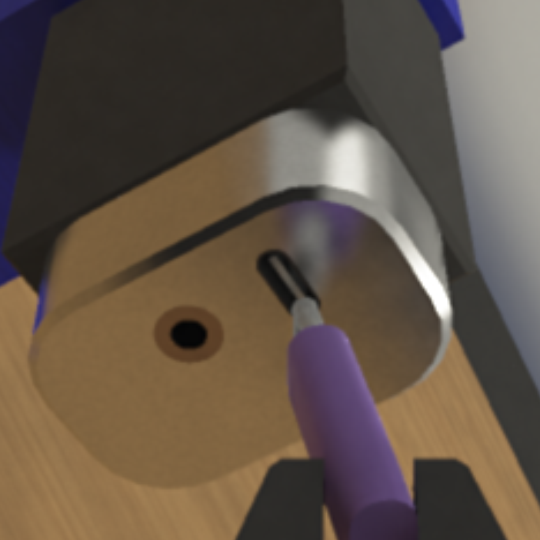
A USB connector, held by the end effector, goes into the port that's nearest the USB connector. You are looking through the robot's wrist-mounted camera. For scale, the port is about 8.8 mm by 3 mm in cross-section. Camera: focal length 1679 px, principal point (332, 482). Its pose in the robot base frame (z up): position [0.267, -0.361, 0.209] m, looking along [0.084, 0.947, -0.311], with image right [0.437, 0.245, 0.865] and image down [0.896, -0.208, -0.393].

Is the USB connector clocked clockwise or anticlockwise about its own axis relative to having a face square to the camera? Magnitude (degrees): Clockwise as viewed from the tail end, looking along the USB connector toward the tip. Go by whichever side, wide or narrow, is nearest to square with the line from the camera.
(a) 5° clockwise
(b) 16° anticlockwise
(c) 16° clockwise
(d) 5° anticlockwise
c
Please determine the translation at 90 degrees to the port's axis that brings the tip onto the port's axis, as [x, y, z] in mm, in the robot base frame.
[-2.6, -1.7, 0.0]
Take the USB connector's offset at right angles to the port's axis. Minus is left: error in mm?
2 mm
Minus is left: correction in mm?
-2 mm
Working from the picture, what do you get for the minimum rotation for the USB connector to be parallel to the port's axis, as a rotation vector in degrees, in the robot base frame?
[9, 6, 0]
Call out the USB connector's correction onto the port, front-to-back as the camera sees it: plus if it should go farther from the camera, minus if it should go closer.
-3 mm
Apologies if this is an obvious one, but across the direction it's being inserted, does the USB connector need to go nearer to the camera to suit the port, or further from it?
nearer
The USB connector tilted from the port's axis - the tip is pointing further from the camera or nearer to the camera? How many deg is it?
6° further
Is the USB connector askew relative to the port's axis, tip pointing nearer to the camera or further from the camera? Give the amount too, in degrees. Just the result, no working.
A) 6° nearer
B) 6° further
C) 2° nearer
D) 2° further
B
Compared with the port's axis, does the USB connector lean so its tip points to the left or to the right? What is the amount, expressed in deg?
10° left
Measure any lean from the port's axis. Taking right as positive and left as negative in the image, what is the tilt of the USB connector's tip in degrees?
-10°
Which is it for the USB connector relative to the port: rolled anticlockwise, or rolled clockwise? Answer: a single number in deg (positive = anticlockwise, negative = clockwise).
-30
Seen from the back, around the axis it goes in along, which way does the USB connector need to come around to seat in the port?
Counterclockwise
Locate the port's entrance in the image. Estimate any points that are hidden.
(288, 284)
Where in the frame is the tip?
(304, 331)
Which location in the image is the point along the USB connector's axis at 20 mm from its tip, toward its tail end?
(343, 438)
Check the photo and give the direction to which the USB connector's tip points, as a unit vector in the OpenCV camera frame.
[-0.20, -0.57, 0.80]
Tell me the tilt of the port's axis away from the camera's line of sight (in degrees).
34
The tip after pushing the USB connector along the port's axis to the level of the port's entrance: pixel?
(303, 305)
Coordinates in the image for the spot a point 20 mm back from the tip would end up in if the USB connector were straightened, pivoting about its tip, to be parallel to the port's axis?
(307, 457)
